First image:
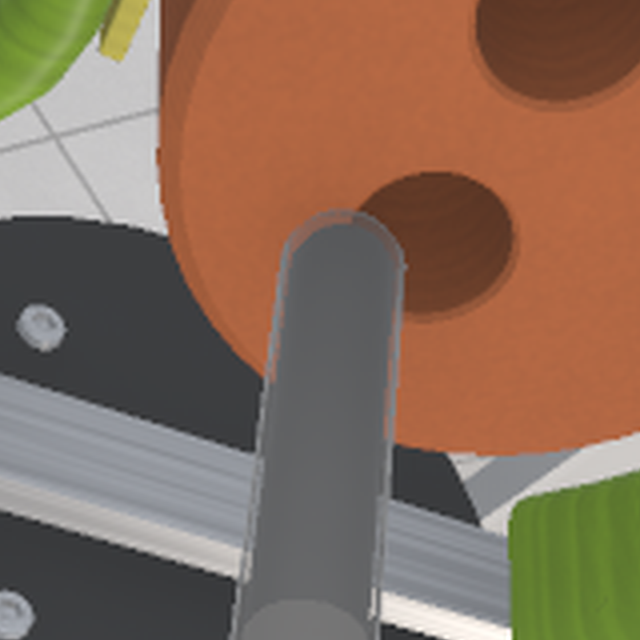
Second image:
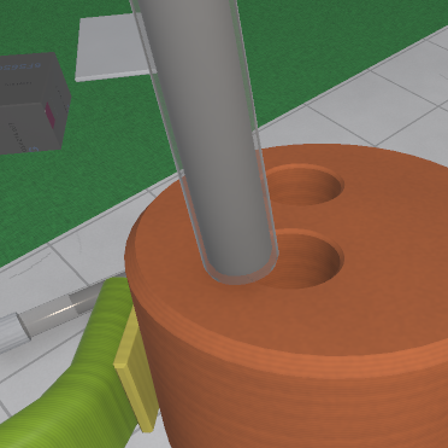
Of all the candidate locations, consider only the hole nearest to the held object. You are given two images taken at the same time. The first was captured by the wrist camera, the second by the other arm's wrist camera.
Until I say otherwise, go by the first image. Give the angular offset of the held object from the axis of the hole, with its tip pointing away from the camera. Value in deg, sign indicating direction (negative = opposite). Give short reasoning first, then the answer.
Tip at [343, 258]
30 mm back along its center line: [312, 563]
If it were straight, that would be at [364, 573]
The difference has a component of 13.1 px towards the camera
At about 11.25 px/mm, that's 13.1 / 11.25 = 1.2 mm
Its rear end leans asin(1.2 / 30) = 2° that way, so its tip points away from the camera
So: 2

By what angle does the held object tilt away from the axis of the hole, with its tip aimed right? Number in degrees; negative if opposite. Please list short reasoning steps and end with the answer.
Tip at [343, 258]
30 mm back along its center line: [312, 563]
If it were straight, that would be at [364, 573]
The difference has a component of 50.2 px left
At about 16.25 px/mm, that's 50.2 / 16.25 = 3.1 mm
Its rear end leans asin(3.1 / 30) = 6° that way, so its tip points right
So: 6
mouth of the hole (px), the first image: [429, 249]
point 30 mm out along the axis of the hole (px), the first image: [463, 562]
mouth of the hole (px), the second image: [291, 256]
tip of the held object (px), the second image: [242, 263]
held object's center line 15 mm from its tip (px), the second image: [215, 141]
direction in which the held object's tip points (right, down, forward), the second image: [0.08, 0.74, 0.67]
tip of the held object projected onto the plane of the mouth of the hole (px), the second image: [242, 268]
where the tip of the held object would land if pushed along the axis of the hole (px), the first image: [343, 253]
